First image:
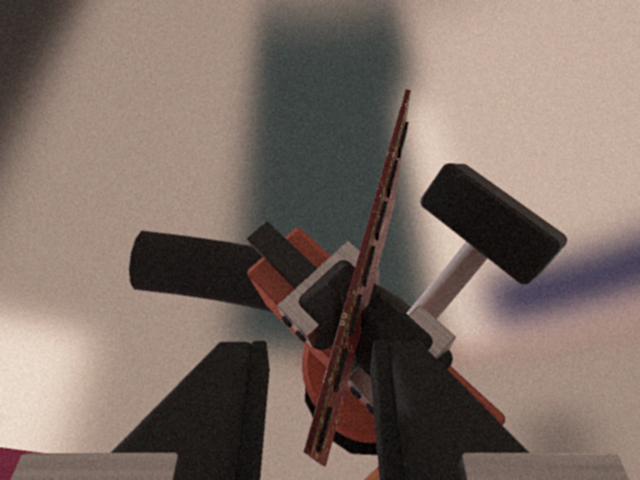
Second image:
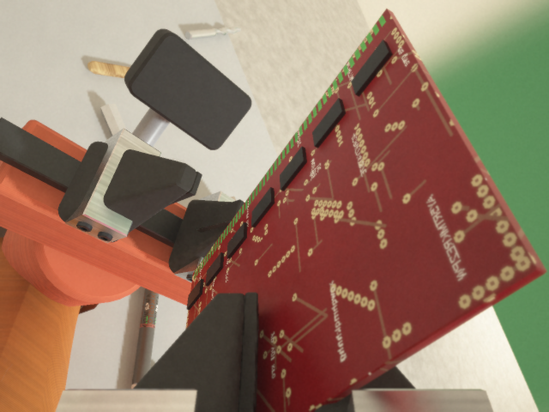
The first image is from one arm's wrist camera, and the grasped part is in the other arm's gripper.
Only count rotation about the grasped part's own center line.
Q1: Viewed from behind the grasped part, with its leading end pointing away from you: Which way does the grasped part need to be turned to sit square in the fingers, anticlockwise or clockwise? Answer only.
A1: anticlockwise
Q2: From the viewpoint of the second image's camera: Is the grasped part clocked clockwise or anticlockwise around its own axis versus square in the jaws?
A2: clockwise
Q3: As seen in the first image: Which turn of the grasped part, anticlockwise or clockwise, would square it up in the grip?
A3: clockwise
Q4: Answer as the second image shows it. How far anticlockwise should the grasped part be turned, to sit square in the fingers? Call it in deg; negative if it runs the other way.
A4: 30
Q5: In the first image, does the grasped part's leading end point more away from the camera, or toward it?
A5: toward
